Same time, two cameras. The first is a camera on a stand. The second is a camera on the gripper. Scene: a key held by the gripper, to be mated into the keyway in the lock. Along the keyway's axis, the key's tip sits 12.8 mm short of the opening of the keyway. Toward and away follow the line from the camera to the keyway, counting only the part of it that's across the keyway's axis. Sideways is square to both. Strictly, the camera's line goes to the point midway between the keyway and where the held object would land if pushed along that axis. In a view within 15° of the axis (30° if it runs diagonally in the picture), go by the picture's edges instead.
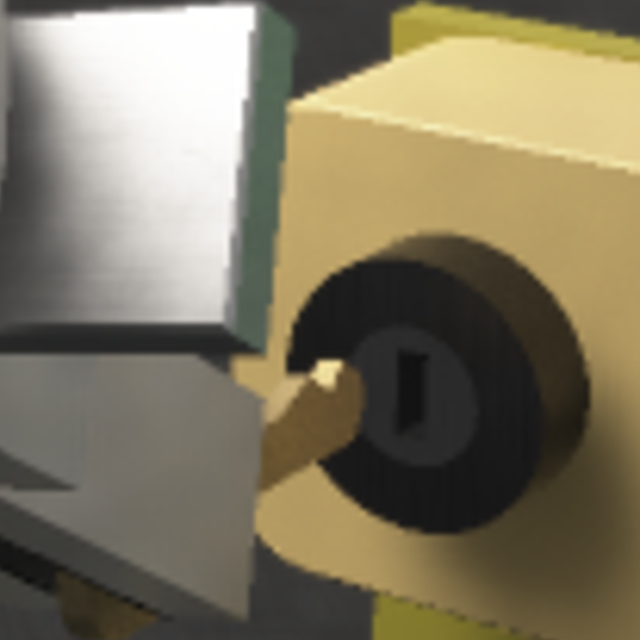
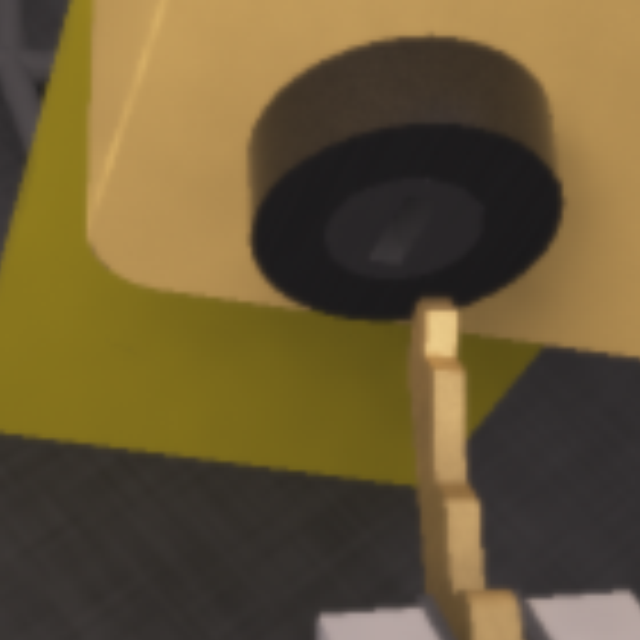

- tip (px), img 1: (351, 387)
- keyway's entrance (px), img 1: (411, 396)
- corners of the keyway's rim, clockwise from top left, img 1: (398, 348), (427, 355), (424, 444), (395, 436)
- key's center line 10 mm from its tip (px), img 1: (301, 415)
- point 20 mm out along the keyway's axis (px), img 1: (315, 452)
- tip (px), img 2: (431, 308)
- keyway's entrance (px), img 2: (403, 230)
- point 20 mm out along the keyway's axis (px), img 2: (417, 403)
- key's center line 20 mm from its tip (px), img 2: (448, 498)
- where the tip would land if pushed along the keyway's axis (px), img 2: (421, 199)
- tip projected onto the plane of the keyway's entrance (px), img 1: (411, 353)
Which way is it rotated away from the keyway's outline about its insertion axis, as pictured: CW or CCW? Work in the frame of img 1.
CCW
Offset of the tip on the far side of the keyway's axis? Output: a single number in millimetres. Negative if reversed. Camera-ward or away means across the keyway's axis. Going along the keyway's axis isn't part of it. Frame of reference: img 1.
-2.8
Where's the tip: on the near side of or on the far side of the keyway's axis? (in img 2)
near side
